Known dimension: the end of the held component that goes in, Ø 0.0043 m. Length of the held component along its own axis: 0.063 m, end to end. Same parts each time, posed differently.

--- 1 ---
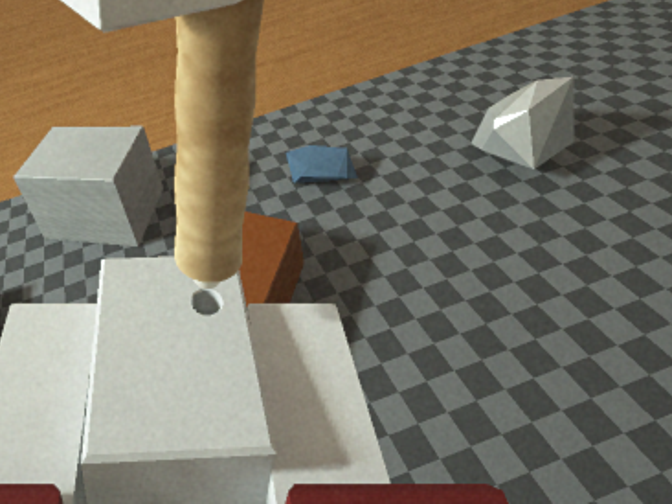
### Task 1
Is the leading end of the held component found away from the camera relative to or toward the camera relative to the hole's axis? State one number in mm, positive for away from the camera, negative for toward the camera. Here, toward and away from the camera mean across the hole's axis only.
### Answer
0

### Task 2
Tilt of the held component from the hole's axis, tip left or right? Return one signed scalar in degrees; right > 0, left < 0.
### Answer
0
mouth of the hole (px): x=206, y=301
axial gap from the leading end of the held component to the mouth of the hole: 5 mm

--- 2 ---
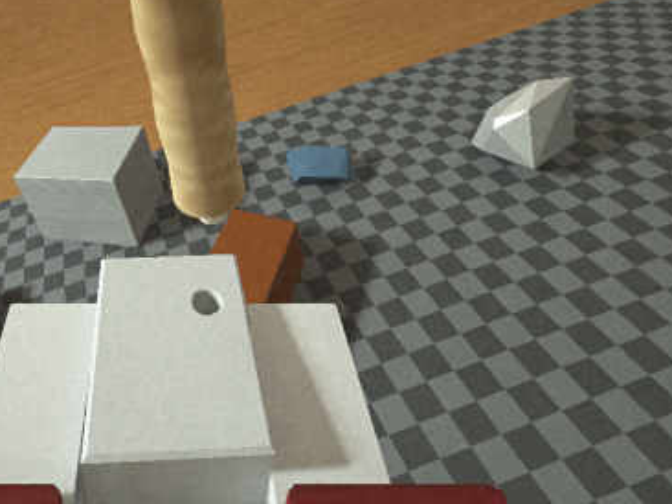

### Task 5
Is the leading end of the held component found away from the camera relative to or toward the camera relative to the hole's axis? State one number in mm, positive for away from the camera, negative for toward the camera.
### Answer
+1

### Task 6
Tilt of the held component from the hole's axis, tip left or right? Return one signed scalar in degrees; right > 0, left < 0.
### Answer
+9
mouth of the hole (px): x=206, y=301
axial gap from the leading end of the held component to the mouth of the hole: 16 mm

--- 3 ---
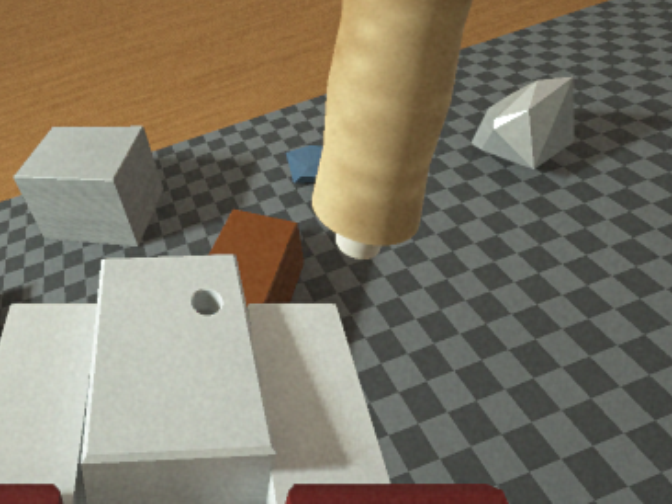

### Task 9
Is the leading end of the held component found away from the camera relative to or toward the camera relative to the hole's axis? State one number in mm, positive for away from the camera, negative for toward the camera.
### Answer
-12

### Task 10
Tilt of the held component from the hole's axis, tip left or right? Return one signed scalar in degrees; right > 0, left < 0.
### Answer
+1
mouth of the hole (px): x=206, y=301
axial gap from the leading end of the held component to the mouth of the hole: 28 mm

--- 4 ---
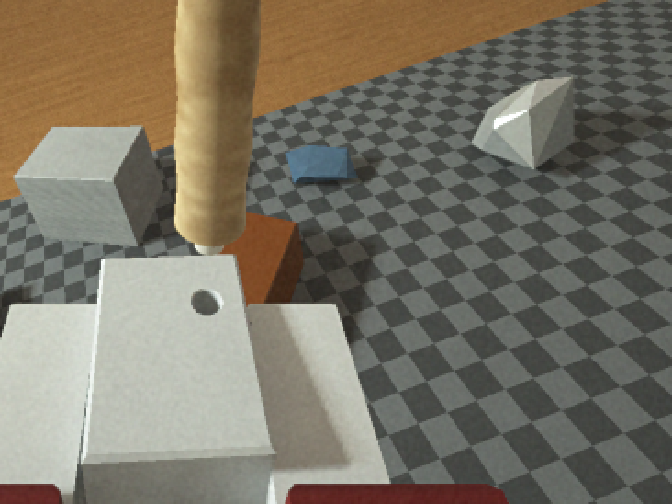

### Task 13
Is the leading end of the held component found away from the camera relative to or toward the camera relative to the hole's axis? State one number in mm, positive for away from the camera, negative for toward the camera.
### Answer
0

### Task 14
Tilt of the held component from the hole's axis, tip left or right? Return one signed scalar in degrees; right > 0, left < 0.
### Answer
0
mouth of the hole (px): x=206, y=301
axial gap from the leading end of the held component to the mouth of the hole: 12 mm

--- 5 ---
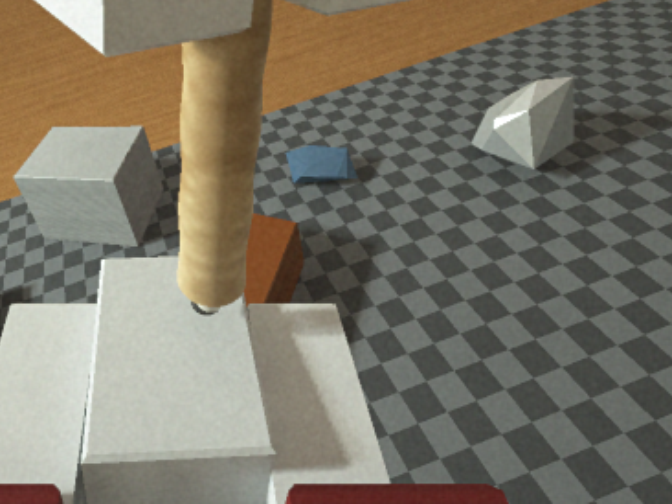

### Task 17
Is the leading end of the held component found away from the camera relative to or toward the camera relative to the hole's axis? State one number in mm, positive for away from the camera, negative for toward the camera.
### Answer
-2

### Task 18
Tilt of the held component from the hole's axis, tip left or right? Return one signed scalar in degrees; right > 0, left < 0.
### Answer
0
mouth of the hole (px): x=206, y=301
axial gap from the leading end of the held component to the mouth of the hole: 3 mm

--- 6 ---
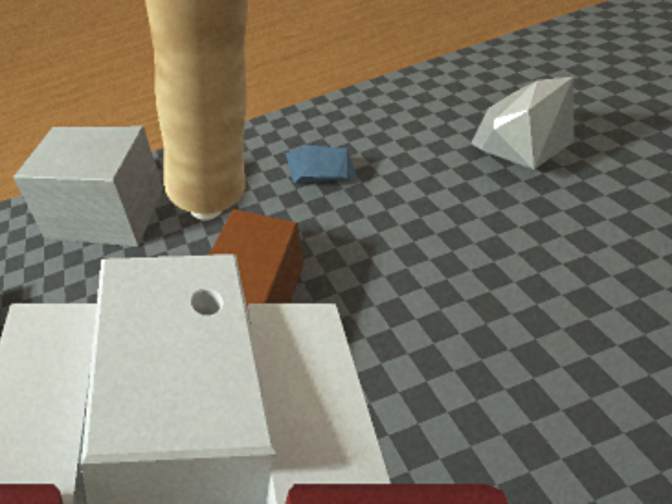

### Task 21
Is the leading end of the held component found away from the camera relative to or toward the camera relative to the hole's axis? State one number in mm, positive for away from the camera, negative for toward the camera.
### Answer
-4

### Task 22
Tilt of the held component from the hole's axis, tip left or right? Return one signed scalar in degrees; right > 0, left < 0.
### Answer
+3
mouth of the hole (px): x=206, y=301
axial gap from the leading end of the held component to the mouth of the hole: 22 mm

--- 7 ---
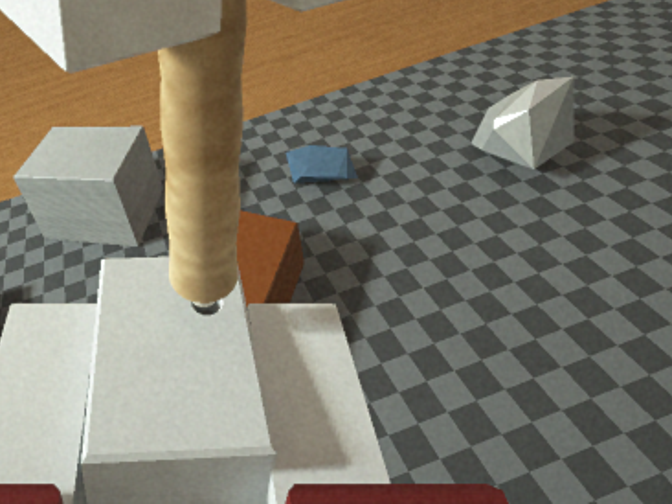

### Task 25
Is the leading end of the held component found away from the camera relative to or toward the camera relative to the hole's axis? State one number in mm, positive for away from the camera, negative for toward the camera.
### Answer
-2

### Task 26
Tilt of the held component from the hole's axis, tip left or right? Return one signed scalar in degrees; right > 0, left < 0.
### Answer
+2
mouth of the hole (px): x=206, y=301
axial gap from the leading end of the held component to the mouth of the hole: 3 mm

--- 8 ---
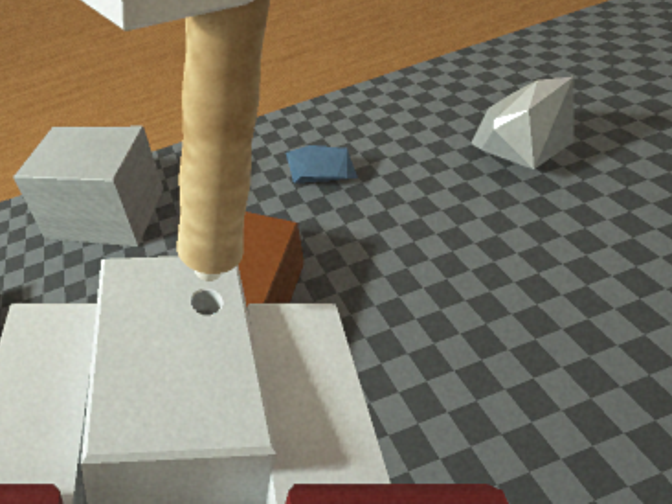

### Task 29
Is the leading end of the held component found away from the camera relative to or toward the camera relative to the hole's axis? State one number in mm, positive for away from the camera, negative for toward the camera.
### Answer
+2

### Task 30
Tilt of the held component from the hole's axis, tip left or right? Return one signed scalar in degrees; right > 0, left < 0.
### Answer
-1
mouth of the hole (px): x=206, y=301
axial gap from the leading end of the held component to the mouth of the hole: 4 mm
